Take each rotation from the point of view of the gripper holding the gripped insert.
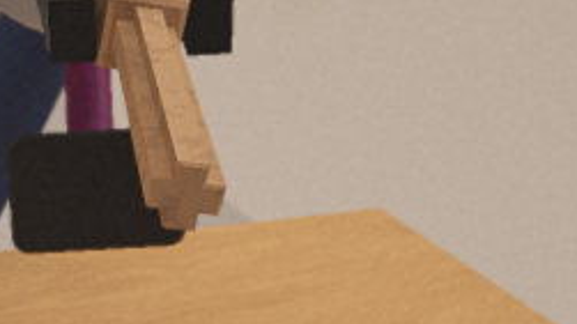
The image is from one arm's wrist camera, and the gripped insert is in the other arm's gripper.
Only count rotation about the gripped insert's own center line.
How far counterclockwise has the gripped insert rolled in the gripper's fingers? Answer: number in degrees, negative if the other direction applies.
12
